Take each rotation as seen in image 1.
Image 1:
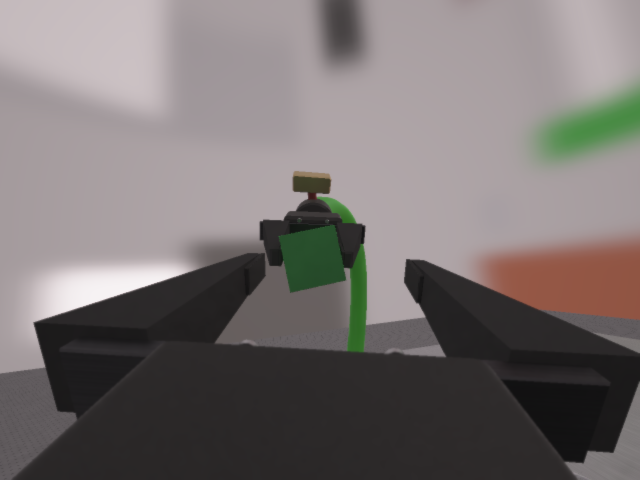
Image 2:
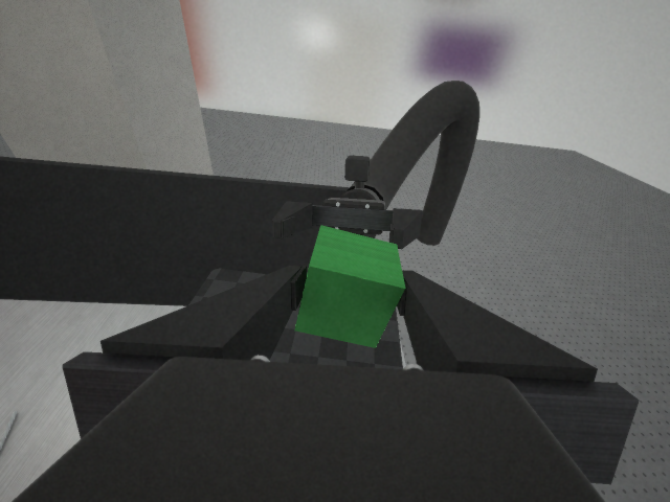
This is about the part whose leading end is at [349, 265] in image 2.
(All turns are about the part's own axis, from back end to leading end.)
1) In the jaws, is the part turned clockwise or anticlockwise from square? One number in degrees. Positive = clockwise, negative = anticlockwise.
-14
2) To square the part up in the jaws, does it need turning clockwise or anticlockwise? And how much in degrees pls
14 deg clockwise
